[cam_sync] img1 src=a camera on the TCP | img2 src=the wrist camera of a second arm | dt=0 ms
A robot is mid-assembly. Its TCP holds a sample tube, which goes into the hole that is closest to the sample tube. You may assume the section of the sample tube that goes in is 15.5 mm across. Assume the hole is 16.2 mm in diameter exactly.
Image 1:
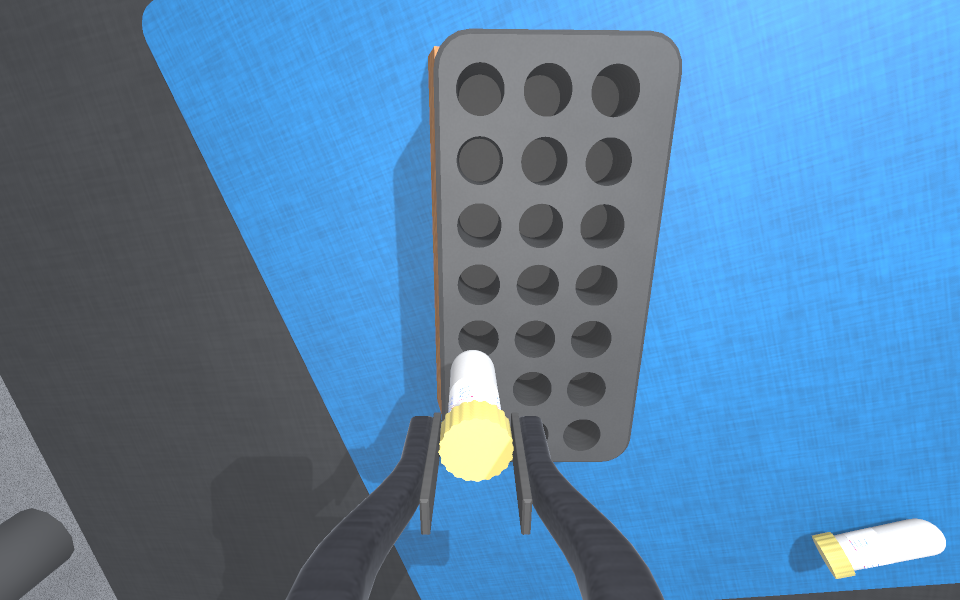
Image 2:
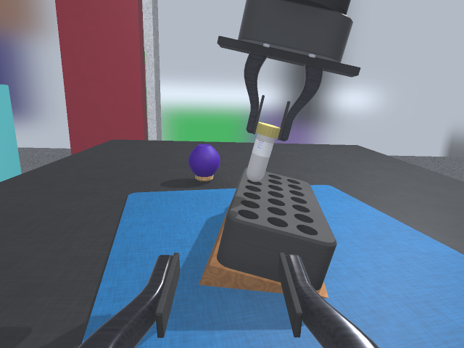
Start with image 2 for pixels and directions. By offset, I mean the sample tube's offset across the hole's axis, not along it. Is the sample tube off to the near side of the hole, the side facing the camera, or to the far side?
near
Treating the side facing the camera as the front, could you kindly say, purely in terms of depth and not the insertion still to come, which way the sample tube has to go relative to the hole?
Toward the back
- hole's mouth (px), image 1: (478, 339)
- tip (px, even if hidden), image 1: (472, 362)
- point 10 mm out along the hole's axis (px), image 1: (478, 350)
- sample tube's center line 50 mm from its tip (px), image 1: (476, 450)
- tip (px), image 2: (253, 181)
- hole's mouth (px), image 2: (251, 195)
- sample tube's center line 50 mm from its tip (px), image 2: (269, 125)
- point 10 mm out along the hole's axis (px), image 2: (254, 185)
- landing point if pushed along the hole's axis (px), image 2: (249, 196)
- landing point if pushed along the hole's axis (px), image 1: (472, 345)
